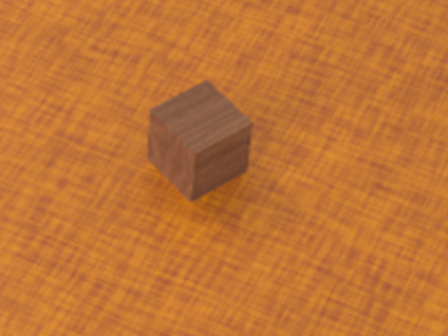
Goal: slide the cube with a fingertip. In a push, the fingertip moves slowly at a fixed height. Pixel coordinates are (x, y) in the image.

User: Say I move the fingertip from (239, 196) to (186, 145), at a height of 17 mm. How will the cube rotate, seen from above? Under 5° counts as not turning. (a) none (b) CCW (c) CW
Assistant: c
